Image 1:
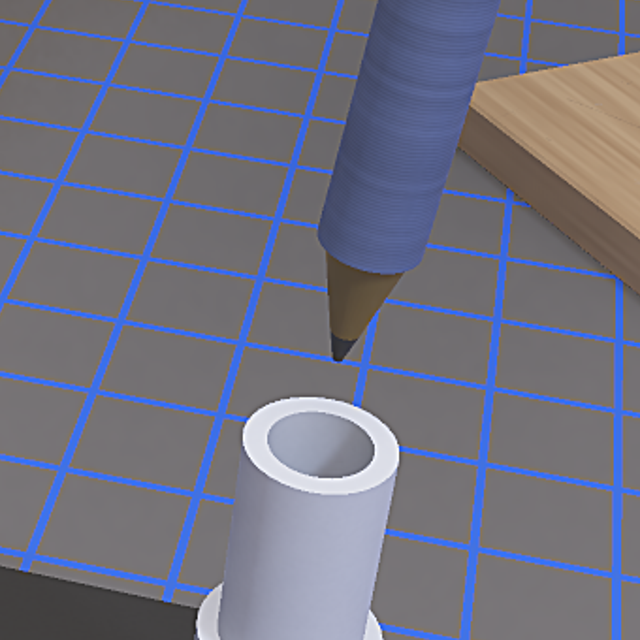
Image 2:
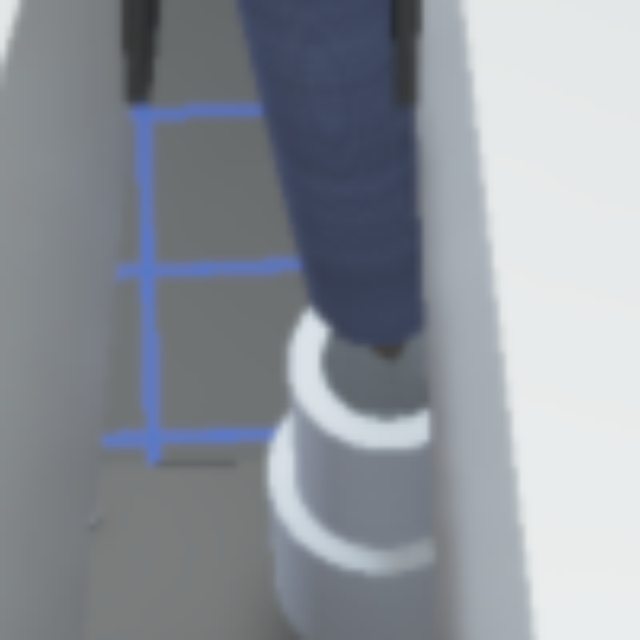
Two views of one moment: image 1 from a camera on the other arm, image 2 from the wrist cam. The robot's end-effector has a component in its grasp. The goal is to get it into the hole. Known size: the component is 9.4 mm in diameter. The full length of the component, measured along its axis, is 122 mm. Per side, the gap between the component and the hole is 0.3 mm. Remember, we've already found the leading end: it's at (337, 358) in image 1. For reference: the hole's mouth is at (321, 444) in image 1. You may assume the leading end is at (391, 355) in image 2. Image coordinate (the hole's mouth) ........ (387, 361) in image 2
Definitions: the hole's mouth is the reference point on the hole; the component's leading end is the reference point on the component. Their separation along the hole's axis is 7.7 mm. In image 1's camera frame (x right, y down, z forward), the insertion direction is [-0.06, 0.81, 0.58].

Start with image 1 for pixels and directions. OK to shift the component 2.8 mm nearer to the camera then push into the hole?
No. Swing the component's upper end 5 degrees to the left, pivoting on its leading end. Then make that move, and slide it straight in.
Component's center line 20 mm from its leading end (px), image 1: (390, 171)
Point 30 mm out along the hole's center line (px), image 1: (368, 159)
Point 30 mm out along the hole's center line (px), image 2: (396, 181)
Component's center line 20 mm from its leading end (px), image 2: (369, 238)
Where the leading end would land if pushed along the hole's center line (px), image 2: (389, 395)
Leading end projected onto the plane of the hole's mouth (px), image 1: (326, 426)

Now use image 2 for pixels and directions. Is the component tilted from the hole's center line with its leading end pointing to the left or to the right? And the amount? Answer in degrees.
5 degrees right

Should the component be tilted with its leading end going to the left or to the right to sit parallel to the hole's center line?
Left
